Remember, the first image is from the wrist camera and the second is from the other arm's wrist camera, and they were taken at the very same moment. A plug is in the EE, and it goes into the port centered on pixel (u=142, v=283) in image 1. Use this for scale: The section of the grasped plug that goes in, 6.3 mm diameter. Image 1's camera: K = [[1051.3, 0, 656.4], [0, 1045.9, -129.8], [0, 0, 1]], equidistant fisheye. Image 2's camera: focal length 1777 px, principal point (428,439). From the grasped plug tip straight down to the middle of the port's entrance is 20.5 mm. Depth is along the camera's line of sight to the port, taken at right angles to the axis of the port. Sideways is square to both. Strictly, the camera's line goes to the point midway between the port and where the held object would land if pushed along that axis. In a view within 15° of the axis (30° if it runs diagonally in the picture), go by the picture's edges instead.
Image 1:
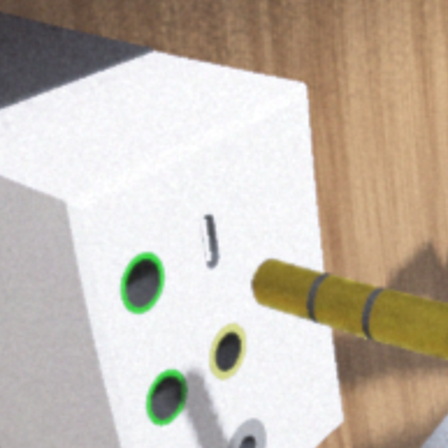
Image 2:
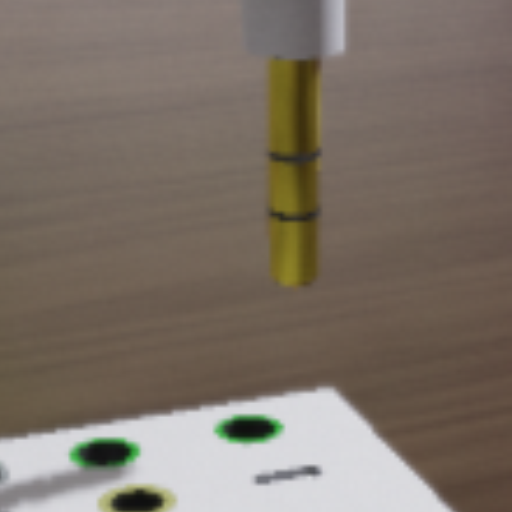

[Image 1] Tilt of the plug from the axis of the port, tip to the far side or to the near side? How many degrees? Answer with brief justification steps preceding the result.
If it were straight, the plug would be seen about 55° from end-on
It's seen about 56° from end-on
Its tail end leans 56 - 55 = 1° to the far side, so its tip points to the near side
Answer: 1° to the near side
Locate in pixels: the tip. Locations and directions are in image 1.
(261,280)
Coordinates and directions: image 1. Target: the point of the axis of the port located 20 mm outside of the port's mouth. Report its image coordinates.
(258,325)
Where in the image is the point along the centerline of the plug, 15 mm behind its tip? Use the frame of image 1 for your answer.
(364,310)
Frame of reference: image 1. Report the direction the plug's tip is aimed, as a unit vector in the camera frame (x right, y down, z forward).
[-0.96, -0.06, 0.29]
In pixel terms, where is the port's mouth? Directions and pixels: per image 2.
(248,429)
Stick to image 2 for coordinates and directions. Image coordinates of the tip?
(294,280)
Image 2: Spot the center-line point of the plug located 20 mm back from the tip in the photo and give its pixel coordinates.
(293,127)
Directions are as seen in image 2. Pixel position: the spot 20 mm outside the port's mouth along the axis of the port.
(245,286)
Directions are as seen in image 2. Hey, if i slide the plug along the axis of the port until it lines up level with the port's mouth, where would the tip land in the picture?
(296,426)
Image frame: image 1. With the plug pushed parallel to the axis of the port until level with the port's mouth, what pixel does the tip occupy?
(142,239)
